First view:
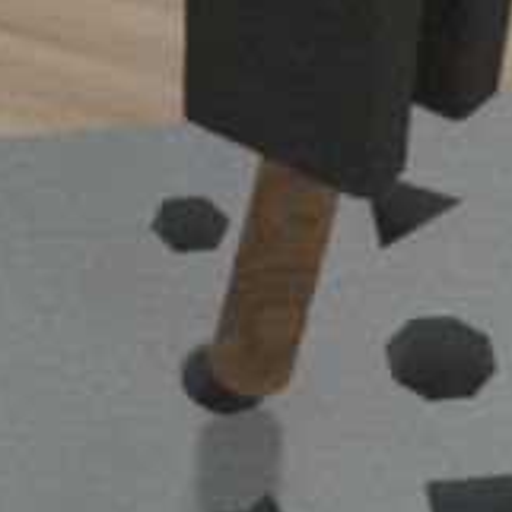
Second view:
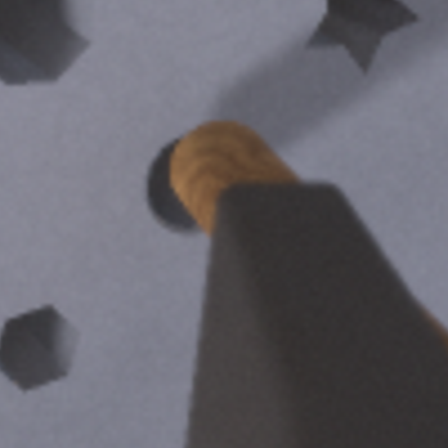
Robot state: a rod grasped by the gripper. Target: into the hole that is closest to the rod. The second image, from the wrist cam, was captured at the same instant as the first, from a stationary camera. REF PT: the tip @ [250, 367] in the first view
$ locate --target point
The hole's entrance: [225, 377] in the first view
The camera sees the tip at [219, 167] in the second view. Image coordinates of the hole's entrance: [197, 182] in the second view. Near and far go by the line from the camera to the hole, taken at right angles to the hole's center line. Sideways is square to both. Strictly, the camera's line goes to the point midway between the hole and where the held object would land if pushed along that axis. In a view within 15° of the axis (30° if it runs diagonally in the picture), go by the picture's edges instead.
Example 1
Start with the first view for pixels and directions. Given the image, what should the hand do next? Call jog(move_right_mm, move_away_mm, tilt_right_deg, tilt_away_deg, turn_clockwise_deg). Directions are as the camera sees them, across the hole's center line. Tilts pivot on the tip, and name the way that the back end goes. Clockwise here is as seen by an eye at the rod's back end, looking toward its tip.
jog(-1.8, 1.1, -6, -9, 0)
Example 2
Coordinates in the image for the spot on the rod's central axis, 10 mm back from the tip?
[275, 273]
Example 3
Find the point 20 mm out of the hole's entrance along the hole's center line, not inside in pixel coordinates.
[245, 211]
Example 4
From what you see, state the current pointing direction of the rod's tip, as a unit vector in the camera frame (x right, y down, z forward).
[-0.13, 0.76, 0.64]
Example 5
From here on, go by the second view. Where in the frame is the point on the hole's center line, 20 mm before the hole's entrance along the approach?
[356, 305]
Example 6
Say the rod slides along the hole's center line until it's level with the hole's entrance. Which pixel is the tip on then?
[199, 152]
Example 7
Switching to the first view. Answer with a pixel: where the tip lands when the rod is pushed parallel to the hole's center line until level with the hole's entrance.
[247, 390]
